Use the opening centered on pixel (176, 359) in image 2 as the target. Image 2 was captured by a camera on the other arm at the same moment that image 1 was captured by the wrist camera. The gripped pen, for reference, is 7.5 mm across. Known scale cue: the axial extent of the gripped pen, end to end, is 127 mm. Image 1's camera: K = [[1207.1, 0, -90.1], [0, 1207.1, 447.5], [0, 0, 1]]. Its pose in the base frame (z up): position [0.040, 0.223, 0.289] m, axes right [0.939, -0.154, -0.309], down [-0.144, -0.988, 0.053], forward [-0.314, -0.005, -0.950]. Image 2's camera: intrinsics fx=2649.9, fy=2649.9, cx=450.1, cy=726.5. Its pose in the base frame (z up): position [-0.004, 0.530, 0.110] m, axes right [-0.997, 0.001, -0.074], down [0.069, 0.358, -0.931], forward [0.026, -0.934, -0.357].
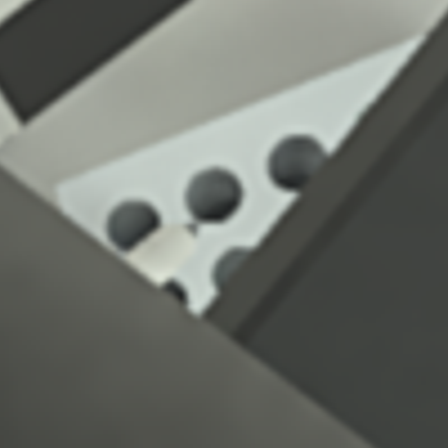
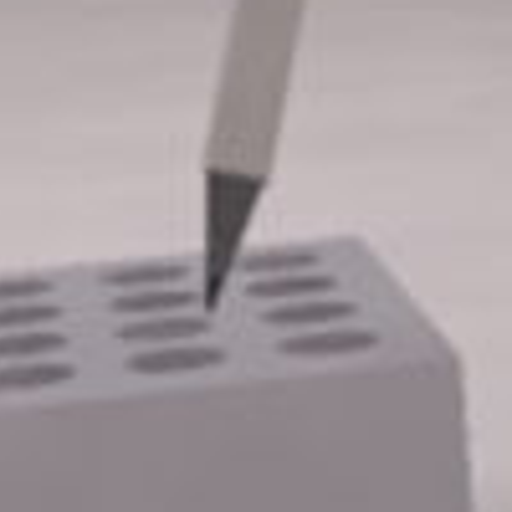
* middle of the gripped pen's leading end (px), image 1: x=198, y=223
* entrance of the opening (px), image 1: x=213, y=195
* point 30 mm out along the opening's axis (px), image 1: x=200, y=169
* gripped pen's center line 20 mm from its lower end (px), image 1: x=164, y=252
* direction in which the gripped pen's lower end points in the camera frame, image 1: [0.48, -0.40, 0.78]
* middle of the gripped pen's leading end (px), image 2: x=209, y=312
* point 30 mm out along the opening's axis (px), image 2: x=143, y=65
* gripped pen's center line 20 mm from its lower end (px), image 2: x=245, y=123
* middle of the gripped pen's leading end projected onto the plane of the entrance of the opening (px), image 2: x=212, y=346
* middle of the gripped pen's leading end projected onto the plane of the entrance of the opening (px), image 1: x=199, y=226
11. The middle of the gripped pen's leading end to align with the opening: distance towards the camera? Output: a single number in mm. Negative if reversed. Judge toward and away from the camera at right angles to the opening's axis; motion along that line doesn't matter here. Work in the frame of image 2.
5
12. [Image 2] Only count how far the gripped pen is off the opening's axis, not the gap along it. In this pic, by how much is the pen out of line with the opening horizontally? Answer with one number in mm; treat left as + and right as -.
-4 mm
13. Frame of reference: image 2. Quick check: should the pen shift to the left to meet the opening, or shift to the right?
It should shift to the left.
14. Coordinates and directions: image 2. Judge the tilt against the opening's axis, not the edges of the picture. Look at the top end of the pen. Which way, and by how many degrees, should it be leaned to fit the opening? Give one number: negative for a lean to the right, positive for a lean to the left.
+17°
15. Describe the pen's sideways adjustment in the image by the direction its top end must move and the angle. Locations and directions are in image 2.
Left, 17°
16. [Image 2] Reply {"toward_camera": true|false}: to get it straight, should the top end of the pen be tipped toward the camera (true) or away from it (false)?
{"toward_camera": true}
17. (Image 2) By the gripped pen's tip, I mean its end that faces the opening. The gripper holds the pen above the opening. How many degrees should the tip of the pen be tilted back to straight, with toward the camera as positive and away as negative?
-17°
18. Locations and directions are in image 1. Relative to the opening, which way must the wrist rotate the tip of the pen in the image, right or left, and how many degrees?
Left, 12 degrees
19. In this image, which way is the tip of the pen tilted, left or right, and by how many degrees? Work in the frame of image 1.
Right, 12 degrees
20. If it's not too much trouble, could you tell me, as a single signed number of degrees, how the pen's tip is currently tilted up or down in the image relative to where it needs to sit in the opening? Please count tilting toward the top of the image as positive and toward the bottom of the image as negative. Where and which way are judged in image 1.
+21°
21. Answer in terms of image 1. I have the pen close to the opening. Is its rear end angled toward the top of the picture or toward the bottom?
Bottom
